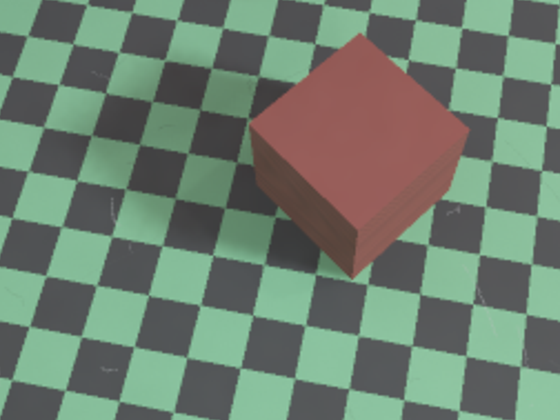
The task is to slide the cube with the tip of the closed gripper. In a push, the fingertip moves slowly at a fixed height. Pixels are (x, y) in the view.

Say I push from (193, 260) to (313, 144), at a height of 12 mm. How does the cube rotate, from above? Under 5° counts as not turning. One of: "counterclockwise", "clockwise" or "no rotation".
clockwise
